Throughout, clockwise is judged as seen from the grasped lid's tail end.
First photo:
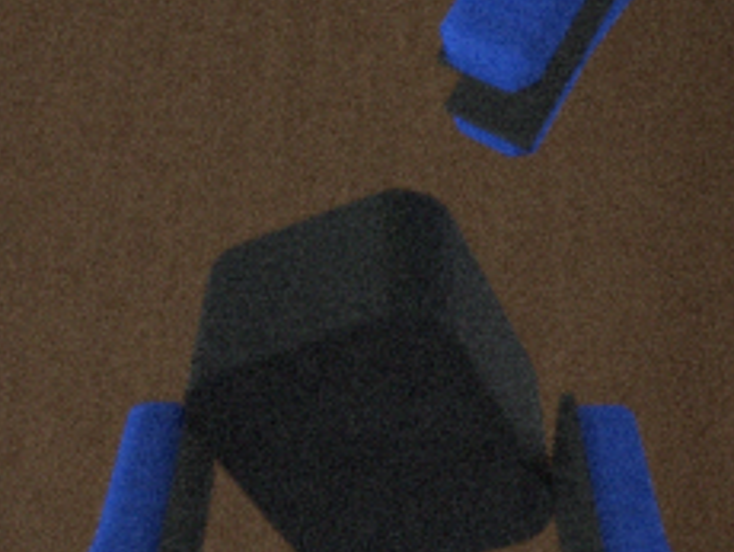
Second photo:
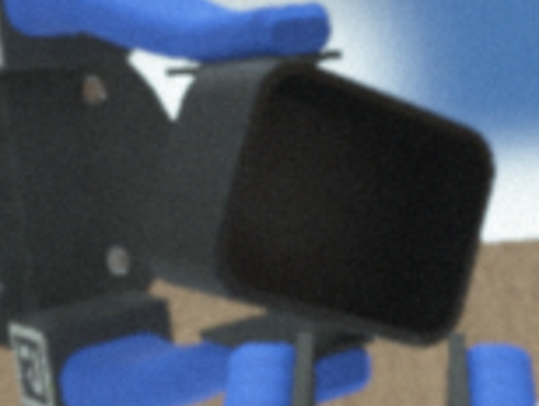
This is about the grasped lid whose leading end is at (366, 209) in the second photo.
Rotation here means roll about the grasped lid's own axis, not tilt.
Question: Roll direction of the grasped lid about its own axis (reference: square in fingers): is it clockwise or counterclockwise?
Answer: Counterclockwise
